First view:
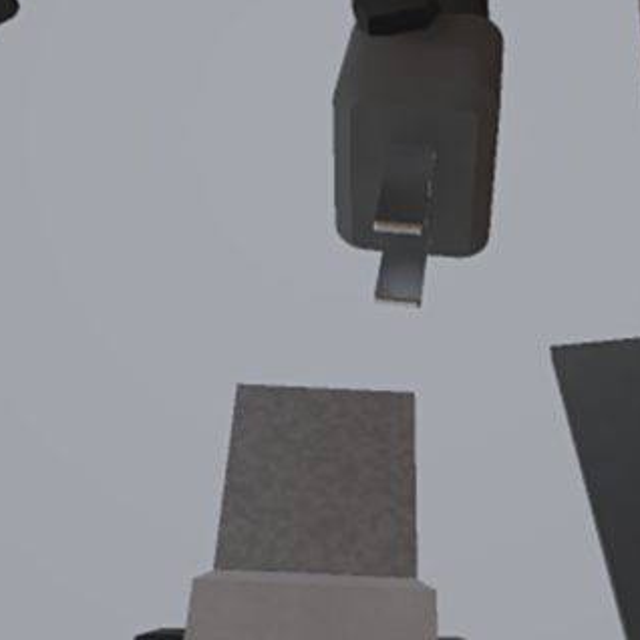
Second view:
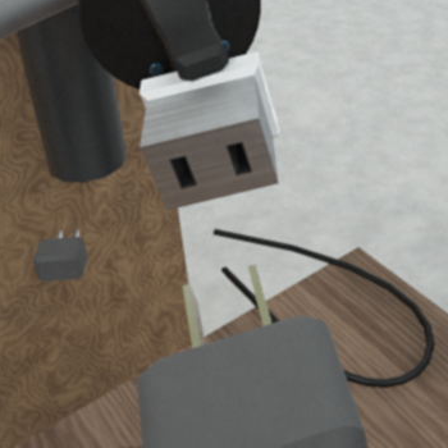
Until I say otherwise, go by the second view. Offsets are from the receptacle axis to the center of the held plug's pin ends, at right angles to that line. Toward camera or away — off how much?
8.0 mm away from the camera.
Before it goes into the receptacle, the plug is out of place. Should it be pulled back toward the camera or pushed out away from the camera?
Pulled back
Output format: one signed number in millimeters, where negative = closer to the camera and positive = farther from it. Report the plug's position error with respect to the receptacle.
8.0
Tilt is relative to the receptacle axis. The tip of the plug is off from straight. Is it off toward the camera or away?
toward
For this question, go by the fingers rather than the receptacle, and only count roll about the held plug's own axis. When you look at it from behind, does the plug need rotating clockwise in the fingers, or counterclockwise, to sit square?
clockwise
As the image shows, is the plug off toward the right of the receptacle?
Yes
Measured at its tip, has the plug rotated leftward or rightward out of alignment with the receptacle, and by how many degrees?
Leftward, 9°
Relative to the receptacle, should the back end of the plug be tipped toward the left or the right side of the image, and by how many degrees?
Toward the left side, 9 degrees
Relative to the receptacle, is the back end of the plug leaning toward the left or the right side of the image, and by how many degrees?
Toward the right side, 9 degrees
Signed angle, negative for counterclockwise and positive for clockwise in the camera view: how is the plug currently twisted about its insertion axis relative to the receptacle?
3°
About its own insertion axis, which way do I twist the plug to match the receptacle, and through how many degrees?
Counterclockwise, through 3 degrees.
